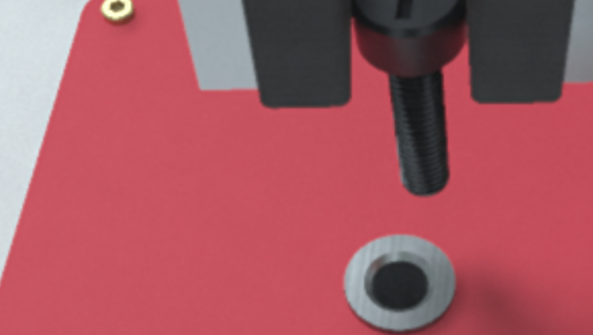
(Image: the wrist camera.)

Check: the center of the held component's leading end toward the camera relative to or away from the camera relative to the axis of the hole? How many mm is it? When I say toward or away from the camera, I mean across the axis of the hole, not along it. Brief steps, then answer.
Lower end at x=425, y=178, hole at x=399, y=281
Gap along the axis ≈ 10.3 mm
Pushed straight in, it lands at x=425, y=228
Its miss has a component of 52.1 px away from the camera
Scale that way ≈ 6.66 px/mm
Offset = 52.1 / 6.66 = 7.8 mm
So: away, 7.8 mm
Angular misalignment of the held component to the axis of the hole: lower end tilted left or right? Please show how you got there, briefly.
Lower end at x=425, y=178
20 mm back along its center line: x=413, y=59
If it were straight, that would be at x=424, y=58
The difference has a component of 10.9 px left
At about 9.62 px/mm, that's 10.9 / 9.62 = 1.1 mm
Its rear end leans asin(1.1 / 20) = 3° that way, so its lower end points right
So: right
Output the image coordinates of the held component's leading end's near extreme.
x=425, y=198
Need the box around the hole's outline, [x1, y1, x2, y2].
[370, 256, 428, 306]
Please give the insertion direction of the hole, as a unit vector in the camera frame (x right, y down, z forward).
[0.01, 0.41, 0.91]
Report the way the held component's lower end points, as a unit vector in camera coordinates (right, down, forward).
[0.06, 0.41, 0.91]
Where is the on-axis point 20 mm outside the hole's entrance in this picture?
x=395, y=182
